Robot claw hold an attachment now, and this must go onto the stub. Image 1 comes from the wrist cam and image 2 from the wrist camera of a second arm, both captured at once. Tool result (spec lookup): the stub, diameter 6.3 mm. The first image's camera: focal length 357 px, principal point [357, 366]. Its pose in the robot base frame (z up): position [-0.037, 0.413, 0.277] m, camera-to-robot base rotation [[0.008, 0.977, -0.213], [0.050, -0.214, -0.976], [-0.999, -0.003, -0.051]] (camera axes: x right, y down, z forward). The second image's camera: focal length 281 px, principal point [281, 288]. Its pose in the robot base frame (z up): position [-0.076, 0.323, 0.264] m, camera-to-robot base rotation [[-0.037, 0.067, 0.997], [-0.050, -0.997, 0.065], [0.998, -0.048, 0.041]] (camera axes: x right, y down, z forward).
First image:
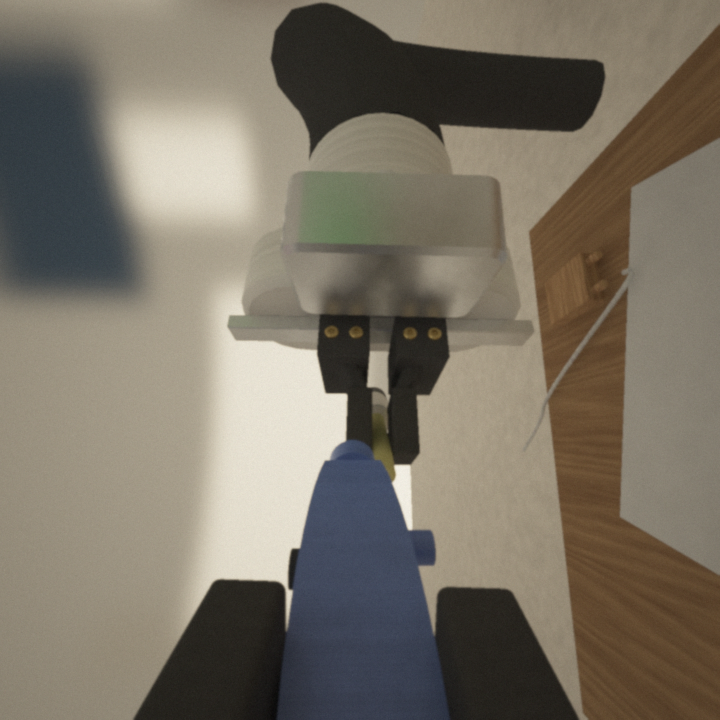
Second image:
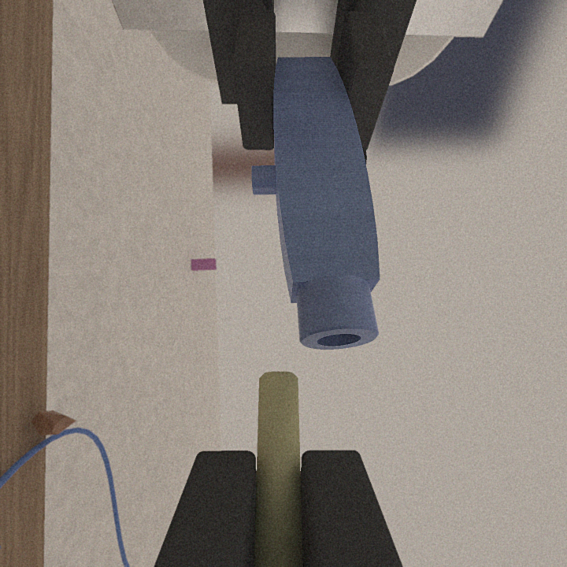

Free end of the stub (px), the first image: [385, 476]
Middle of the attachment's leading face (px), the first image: [352, 460]
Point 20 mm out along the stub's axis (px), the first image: [391, 518]
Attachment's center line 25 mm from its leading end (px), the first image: [354, 518]
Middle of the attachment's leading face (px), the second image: [338, 340]
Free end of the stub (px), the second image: [278, 373]
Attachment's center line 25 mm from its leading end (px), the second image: [321, 211]
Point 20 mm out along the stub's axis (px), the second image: [278, 266]
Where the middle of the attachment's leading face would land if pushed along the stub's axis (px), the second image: [341, 367]
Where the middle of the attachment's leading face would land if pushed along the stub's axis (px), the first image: [352, 454]

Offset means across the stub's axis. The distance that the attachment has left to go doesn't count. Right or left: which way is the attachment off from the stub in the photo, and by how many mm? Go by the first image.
Left, 8.5 mm

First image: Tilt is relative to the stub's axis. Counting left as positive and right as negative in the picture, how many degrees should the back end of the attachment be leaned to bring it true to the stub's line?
2°

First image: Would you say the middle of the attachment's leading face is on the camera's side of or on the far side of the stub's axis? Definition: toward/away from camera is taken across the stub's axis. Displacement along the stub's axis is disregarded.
Camera's side

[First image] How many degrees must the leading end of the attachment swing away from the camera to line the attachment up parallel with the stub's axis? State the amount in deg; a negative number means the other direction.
2

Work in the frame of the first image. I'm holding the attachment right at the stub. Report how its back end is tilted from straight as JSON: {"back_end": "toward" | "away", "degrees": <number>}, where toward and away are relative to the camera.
{"back_end": "away", "degrees": 2}
